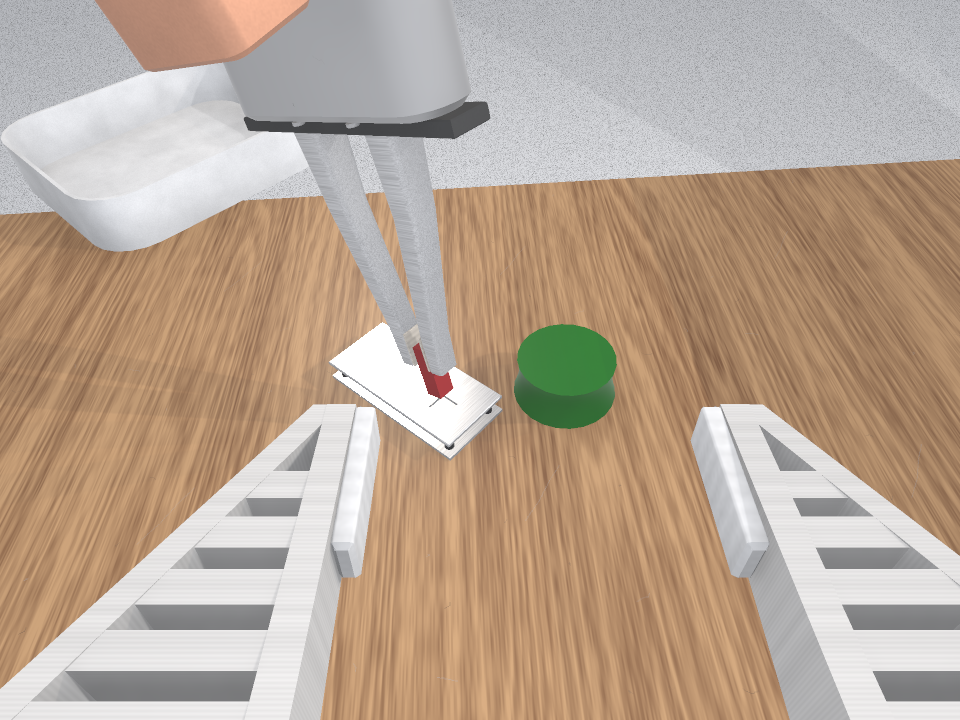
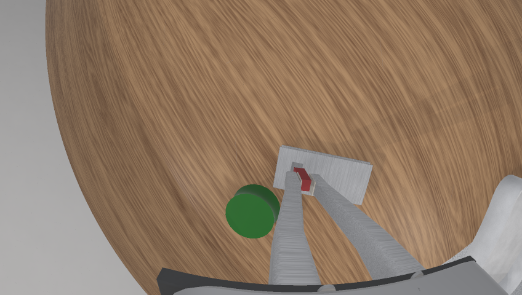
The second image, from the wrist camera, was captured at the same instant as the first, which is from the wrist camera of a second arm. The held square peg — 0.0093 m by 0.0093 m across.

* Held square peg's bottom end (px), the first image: [440, 391]
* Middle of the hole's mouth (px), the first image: [443, 405]
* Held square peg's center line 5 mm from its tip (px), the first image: [438, 383]
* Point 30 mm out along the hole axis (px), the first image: [438, 364]
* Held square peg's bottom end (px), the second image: [298, 172]
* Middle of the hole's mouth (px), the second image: [296, 168]
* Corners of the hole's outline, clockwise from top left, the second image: [292, 161], [303, 163], [301, 174], [290, 172]
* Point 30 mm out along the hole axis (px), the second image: [292, 177]
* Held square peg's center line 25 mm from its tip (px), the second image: [303, 183]
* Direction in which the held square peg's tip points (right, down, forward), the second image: [0.00, -0.23, 0.97]
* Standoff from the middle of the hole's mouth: 7.3 mm
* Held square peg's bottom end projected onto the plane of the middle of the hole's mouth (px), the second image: [298, 170]
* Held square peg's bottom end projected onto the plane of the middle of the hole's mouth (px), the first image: [441, 400]

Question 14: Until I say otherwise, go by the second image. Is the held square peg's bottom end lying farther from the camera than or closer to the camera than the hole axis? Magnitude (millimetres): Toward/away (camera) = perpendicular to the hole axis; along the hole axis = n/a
Farther, 1.4 mm

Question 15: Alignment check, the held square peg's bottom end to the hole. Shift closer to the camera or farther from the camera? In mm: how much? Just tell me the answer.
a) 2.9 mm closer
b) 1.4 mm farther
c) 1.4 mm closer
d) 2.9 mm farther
c

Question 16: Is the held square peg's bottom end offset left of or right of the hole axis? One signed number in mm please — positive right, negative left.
2.8

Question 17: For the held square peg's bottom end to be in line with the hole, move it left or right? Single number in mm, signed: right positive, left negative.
-2.8

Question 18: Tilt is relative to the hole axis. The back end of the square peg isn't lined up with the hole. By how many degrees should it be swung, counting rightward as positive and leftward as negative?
-15°

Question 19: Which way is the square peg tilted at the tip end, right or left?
Left
